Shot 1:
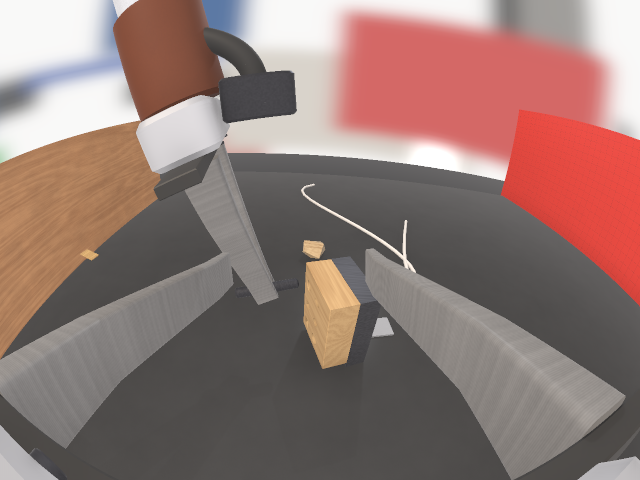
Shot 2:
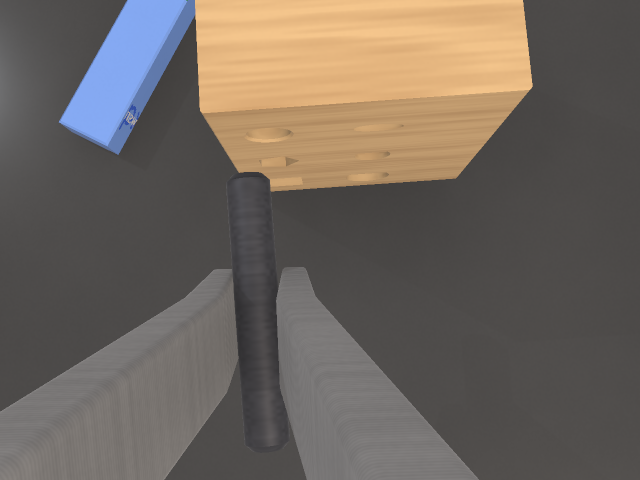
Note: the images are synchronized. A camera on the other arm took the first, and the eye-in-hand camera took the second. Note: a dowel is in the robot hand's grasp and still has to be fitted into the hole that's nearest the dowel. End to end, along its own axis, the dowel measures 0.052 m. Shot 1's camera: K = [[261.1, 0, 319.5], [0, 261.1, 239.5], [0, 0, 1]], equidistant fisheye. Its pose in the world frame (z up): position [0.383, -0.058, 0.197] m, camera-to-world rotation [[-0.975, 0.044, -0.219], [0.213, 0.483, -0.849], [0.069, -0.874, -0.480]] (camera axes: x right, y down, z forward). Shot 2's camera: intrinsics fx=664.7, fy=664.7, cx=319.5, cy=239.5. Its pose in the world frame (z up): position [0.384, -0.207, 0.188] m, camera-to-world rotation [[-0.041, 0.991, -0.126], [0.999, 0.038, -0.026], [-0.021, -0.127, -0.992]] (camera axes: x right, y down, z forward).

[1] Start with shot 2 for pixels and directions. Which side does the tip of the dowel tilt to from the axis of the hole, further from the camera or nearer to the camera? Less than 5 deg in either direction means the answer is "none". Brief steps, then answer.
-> If it were straight, the dowel would be seen about 77° from end-on
It's seen about 79° from end-on
Its tail end leans 79 - 77 = 2° further from the camera, so its tip points nearer to the camera
=> none
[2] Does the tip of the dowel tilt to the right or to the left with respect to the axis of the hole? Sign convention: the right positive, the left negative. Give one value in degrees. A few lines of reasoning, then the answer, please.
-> Tip at (247, 174)
50 mm back along its center line: (267, 437)
If it were straight, that would be at (261, 439)
The difference has a component of 5.3 px to the right
At about 5.41 px/mm, that's 5.3 / 5.41 = 1.0 mm
Its tail end leans asin(1.0 / 50) = 1° that way, so its tip points to the left
=> -1
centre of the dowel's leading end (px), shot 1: (298, 282)
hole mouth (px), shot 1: (308, 285)
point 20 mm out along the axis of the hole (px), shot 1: (284, 289)
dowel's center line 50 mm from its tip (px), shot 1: (237, 292)
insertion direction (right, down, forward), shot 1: [0.95, -0.10, 0.31]
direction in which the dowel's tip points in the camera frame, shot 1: [0.94, -0.13, 0.31]
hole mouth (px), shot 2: (268, 135)
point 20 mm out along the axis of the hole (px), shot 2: (274, 235)
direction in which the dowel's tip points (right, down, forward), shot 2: [-0.08, -0.99, 0.09]
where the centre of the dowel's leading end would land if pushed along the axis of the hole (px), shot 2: (245, 135)
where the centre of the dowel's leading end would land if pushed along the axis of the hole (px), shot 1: (307, 281)
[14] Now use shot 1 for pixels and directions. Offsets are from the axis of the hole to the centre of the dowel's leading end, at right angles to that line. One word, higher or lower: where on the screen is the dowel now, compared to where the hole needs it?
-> higher
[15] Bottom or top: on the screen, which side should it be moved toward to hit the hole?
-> bottom
